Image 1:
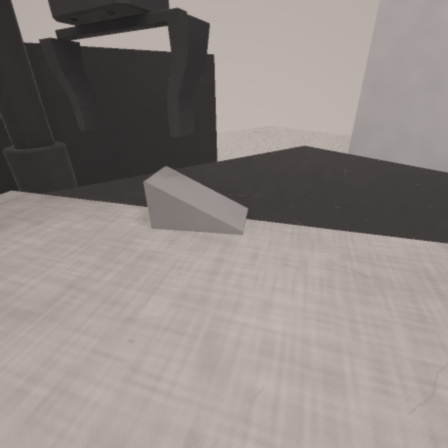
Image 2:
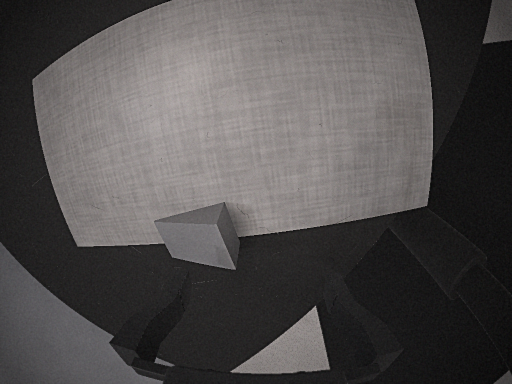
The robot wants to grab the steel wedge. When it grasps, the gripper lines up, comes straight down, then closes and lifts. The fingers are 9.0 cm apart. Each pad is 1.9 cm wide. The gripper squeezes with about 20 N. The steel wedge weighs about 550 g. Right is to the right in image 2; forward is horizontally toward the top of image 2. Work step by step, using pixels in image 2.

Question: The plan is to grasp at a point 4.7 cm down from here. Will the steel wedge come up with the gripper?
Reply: Open fingertips: (205, 242) and (312, 244)
Their height above the table: 2.3 cm
Way in: a finger hits the steel wedge at (201, 238).
Answer: No.
